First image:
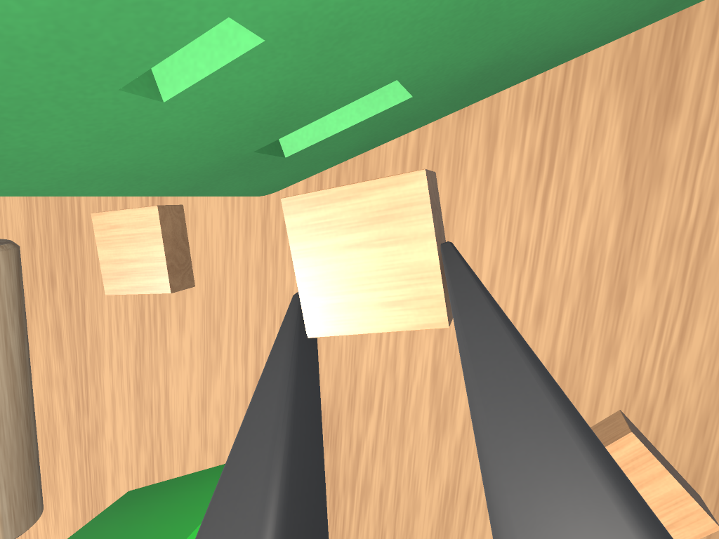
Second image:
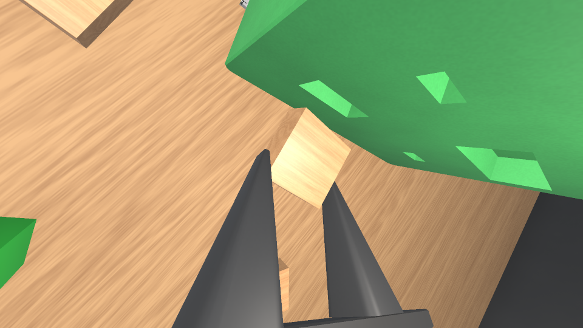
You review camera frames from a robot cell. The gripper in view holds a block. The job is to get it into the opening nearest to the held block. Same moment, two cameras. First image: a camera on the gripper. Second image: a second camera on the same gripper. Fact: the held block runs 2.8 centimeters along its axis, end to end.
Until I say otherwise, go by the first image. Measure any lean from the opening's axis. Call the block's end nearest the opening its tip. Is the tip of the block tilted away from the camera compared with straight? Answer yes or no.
no
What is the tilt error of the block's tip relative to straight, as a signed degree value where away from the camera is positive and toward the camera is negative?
-4°
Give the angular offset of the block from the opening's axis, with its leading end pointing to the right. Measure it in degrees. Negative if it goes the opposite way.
10
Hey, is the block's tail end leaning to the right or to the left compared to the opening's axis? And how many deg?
10° left
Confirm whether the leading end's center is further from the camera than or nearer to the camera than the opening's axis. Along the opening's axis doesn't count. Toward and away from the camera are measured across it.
Further
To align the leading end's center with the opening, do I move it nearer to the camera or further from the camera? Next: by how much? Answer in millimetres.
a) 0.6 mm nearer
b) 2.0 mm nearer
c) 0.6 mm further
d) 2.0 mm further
b
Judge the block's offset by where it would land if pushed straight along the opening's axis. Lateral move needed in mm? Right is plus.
-0.6 mm
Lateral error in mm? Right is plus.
0.6 mm
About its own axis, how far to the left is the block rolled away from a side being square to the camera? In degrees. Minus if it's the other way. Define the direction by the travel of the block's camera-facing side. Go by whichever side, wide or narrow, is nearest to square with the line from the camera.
18
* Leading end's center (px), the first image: (358, 184)
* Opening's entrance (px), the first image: (333, 124)
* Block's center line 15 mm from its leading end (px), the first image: (371, 260)
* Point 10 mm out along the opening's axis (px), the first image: (351, 174)
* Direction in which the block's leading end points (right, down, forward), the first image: [-0.17, -0.98, -0.12]
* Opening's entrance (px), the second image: (335, 101)
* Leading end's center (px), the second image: (321, 129)
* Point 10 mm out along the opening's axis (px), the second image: (326, 124)
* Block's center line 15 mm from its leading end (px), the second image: (303, 161)
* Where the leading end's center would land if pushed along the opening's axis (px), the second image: (331, 102)
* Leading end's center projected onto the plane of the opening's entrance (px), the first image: (337, 125)
